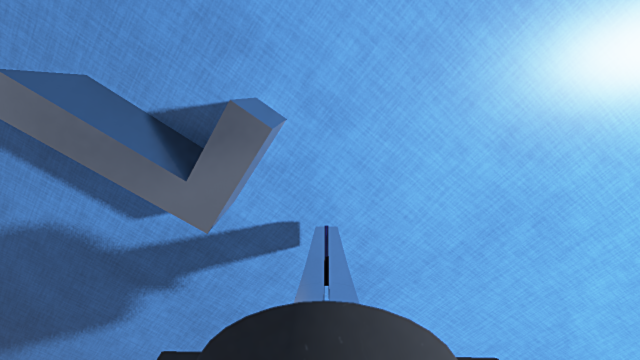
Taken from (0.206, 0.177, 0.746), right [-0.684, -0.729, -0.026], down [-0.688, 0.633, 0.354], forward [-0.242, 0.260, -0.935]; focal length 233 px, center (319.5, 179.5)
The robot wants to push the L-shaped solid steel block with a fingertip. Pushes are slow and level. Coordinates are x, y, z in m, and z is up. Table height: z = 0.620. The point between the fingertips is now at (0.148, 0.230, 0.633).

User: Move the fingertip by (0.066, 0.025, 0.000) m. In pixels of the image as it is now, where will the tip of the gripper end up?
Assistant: (206, 187)

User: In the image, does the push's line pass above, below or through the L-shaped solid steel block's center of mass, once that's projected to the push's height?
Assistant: Below it

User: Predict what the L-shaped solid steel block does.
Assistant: It slides, and turns clockwise by about 10° (seen from above).

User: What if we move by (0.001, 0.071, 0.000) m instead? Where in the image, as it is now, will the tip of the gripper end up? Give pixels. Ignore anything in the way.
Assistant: (244, 299)

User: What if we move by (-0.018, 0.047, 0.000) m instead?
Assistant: (291, 298)
